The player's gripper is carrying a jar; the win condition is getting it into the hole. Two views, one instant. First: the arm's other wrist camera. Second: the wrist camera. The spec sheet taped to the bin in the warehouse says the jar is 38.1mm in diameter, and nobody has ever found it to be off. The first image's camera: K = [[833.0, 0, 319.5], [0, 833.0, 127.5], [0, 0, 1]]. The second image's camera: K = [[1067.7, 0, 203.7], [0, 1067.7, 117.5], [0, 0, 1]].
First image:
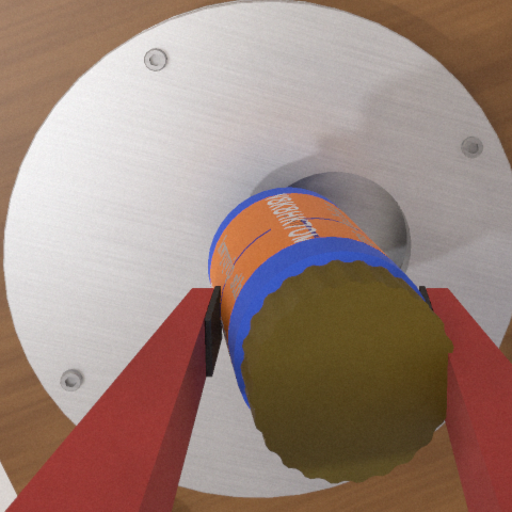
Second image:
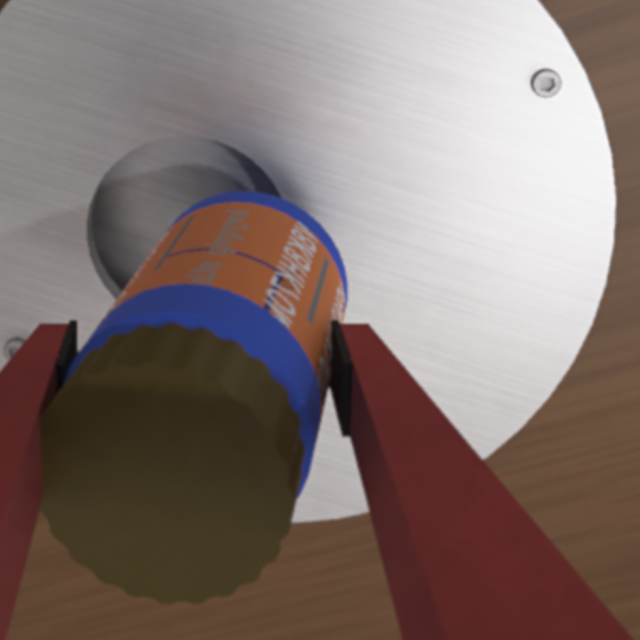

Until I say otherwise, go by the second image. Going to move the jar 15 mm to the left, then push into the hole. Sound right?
No. Swing the jar's rear end 6 degrees to the right and 3 degrees toward the viewer, pivoting on its leading end. Then make that move, and slide it straight in.
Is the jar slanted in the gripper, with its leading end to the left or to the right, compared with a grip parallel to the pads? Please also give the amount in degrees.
13 degrees right
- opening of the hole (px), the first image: [332, 249]
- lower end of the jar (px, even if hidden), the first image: [283, 259]
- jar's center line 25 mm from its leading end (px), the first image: [303, 293]
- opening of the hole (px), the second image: [187, 235]
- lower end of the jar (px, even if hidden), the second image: [251, 280]
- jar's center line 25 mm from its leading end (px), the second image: [225, 337]
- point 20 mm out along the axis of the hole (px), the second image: [175, 270]
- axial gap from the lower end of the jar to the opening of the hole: 16 mm
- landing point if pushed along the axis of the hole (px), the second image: [255, 252]
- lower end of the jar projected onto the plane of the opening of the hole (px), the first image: [279, 239]
